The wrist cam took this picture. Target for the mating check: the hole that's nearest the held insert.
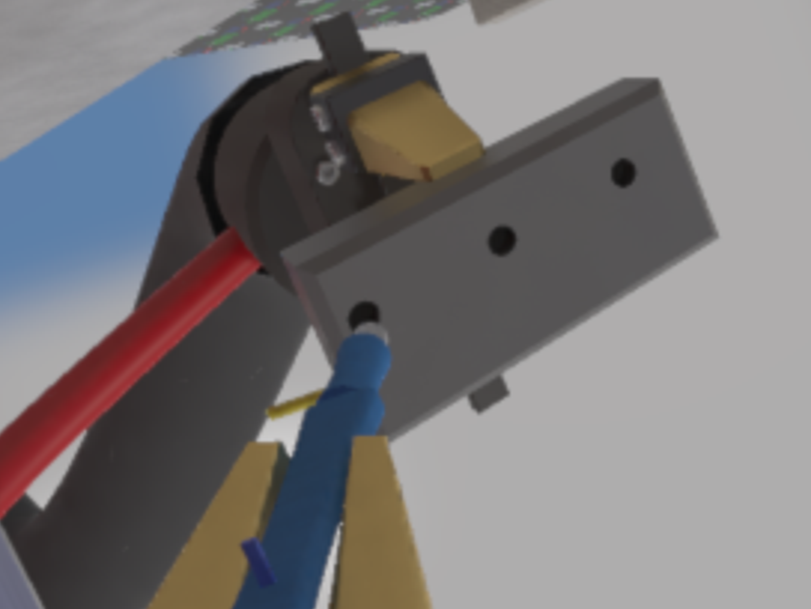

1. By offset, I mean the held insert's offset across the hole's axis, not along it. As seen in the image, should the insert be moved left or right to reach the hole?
Right

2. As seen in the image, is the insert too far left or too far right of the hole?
Too far left

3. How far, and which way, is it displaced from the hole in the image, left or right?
5.9 mm left

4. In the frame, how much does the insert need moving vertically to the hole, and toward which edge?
3.9 mm, toward the bottom edge

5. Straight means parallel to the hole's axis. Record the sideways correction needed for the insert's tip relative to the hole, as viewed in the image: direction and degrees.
Left, 25°

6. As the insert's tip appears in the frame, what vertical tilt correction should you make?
Tip tilted down

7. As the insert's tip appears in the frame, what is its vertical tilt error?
Tip tilted up
